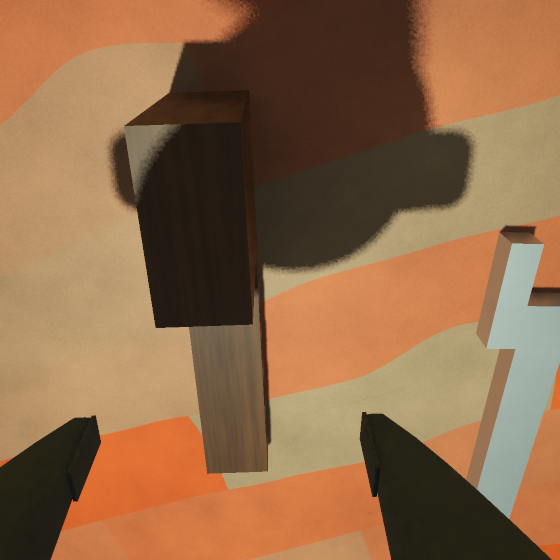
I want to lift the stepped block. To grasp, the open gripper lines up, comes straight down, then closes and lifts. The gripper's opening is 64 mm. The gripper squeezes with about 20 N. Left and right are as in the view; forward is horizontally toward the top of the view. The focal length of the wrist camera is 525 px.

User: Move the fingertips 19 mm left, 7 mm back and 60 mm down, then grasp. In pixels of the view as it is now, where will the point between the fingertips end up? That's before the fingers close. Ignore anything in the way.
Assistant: (187, 324)

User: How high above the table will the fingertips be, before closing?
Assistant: 40 mm

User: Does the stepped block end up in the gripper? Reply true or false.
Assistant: false
